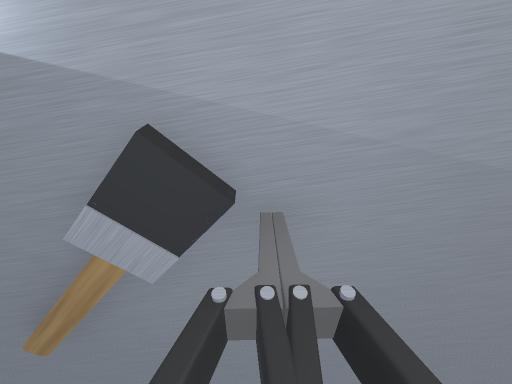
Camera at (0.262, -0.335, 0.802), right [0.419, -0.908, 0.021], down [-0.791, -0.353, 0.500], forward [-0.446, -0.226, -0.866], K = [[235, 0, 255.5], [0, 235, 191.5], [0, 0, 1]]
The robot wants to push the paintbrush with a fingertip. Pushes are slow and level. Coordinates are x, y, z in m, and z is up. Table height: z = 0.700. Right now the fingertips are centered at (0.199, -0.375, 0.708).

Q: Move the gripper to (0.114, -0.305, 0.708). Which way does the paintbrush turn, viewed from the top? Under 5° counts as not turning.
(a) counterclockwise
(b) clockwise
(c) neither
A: c

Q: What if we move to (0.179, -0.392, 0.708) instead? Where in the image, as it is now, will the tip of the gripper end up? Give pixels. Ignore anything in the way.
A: (282, 262)

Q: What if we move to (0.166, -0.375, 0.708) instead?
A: (245, 268)
